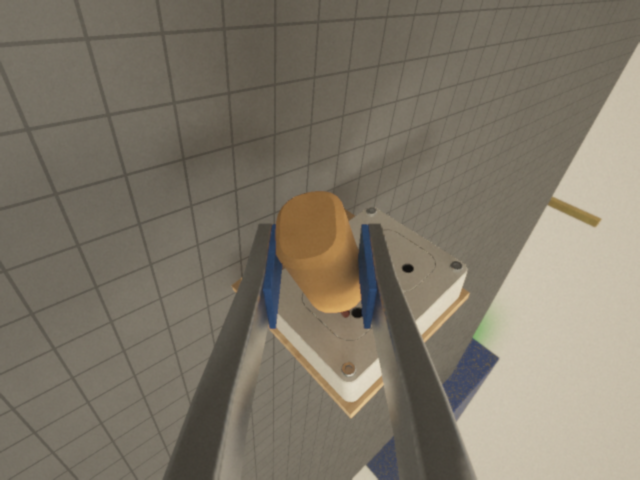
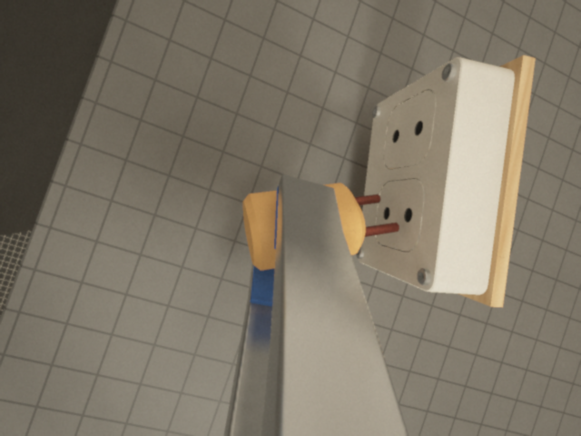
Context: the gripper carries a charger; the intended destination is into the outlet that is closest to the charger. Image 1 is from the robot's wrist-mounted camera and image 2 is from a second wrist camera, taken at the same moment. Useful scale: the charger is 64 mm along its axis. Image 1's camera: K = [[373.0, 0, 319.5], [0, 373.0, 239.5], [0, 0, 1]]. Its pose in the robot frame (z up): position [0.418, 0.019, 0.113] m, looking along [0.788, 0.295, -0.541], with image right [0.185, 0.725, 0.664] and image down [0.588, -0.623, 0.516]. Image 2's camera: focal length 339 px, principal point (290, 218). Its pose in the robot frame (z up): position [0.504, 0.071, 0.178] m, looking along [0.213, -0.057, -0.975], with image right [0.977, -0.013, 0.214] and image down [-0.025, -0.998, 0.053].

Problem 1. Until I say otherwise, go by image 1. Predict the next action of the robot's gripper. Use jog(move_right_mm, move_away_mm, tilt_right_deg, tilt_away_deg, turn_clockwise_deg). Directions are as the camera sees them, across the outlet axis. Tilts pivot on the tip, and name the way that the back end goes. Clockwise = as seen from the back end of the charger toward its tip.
jog(-0.6, -0.1, 10, 9, -42)
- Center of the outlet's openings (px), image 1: (343, 300)
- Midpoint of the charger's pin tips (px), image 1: (344, 295)
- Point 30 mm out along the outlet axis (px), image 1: (340, 264)
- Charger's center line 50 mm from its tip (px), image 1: (318, 244)
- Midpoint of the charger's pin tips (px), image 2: (387, 212)
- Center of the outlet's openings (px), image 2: (396, 214)
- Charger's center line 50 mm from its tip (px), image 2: (281, 227)
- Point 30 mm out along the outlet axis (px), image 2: (335, 207)
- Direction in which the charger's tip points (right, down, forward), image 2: [0.97, -0.14, 0.22]
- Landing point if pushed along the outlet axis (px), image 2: (397, 213)
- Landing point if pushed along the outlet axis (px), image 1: (344, 300)
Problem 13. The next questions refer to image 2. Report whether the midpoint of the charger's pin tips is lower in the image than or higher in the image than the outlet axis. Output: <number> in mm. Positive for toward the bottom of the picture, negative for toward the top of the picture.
-0.5
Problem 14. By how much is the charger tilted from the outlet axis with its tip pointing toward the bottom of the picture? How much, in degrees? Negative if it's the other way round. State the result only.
-13.6
